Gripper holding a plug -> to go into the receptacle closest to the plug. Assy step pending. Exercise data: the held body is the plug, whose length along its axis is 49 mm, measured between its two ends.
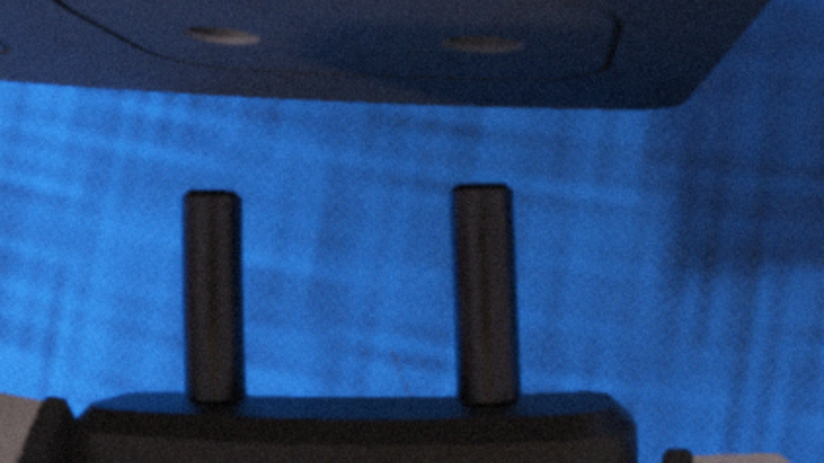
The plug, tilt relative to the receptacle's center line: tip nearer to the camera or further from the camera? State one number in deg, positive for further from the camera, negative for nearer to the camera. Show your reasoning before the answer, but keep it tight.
Tip at (342, 189)
10 mm back along its center line: (346, 333)
If it were straight, that would be at (335, 332)
The difference has a component of 0.3 px nearer to the camera
At about 1.24 px/mm, that's 0.3 / 1.24 = 0.2 mm
Its rear end leans asin(0.2 / 10) = 1° that way, so its tip points further from the camera
=> 1

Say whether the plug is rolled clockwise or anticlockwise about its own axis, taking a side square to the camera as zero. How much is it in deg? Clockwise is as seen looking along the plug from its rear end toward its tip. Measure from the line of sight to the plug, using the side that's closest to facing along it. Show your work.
Across its tip, its midline runs from (184, 191) to (511, 182)
Square to the camera, that would run from (176, 188) to (509, 185)
So it's rolled about 11° anticlockwise
=> anticlockwise, 11°
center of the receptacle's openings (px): (347, 40)
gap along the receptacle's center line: 10.5 mm
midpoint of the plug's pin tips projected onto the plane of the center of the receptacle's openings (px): (352, 41)
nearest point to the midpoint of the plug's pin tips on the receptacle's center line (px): (338, 188)
